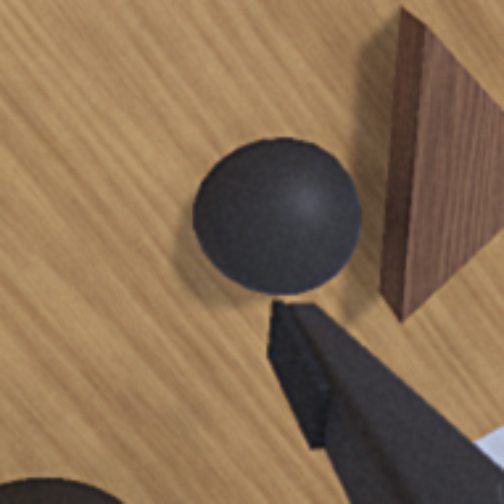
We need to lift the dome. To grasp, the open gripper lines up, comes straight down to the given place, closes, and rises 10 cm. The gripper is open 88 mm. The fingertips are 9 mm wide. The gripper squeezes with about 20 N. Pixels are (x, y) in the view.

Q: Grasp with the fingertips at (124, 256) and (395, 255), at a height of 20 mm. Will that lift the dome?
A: No
